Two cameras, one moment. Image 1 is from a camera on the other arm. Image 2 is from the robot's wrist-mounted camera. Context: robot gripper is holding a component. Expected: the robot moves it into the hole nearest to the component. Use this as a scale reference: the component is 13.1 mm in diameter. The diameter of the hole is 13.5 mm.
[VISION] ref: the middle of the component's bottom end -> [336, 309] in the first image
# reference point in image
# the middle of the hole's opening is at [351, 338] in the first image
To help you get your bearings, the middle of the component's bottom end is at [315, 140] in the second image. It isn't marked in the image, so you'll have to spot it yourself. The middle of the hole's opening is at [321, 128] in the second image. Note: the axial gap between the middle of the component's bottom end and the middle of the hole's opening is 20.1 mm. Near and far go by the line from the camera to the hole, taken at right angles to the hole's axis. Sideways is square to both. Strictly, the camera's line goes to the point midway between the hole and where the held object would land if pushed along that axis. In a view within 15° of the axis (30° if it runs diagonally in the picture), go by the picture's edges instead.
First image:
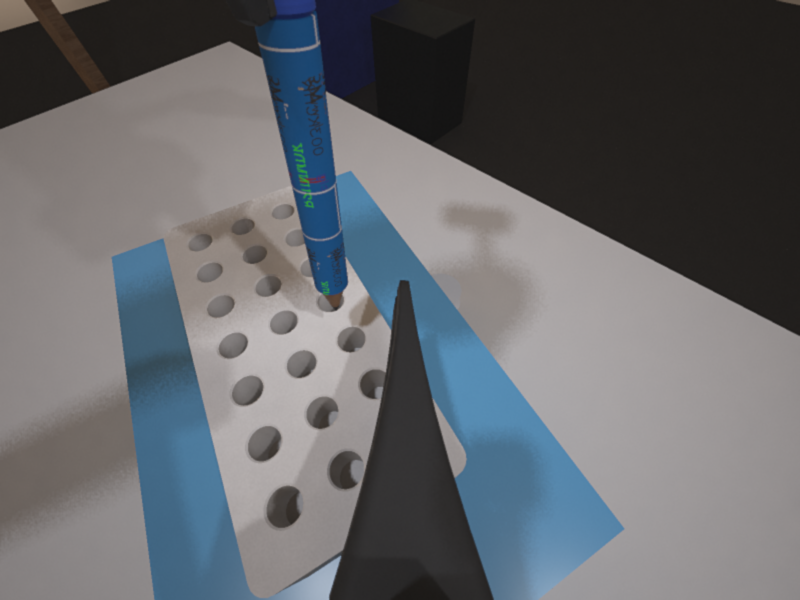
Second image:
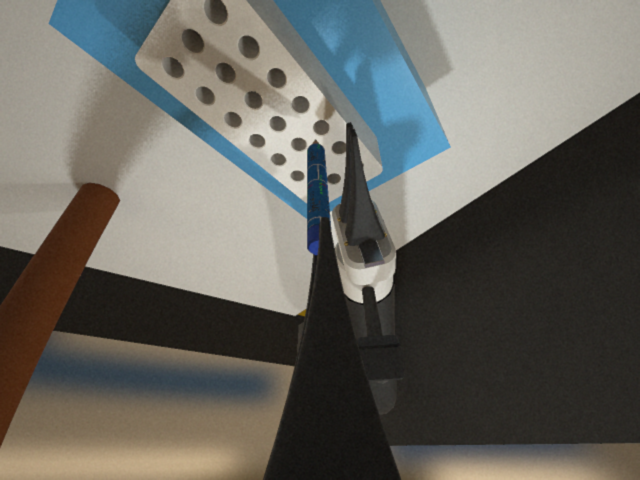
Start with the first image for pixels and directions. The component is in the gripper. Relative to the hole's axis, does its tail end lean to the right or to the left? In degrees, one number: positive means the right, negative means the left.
5
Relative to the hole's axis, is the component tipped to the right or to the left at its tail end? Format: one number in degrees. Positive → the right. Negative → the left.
5
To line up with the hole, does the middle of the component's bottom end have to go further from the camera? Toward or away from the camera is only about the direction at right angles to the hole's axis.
No
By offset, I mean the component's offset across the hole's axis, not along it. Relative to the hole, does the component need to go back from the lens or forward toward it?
Forward toward the lens, 4.8 mm.
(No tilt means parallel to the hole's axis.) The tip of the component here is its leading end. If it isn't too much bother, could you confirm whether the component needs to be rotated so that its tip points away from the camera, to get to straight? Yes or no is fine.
Yes
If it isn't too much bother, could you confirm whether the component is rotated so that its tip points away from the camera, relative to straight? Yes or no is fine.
No
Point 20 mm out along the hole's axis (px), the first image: [344, 317]
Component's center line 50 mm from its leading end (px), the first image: [319, 212]
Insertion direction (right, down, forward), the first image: [0.02, 0.54, 0.84]
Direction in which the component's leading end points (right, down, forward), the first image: [-0.03, 0.64, 0.77]
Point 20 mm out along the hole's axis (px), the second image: [321, 143]
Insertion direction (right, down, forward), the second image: [0.00, -0.81, 0.59]
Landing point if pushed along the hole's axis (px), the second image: [315, 124]
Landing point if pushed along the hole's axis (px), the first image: [343, 331]
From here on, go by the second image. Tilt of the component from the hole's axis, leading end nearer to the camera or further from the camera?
Further
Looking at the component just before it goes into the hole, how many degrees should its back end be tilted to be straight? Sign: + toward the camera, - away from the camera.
-7°
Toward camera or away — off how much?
2.9 mm toward the camera.
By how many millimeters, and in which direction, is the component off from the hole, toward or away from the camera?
2.9 mm toward the camera
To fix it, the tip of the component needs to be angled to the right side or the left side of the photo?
It needs to be angled to the right side.
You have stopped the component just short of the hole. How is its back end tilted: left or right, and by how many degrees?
Right, 2°
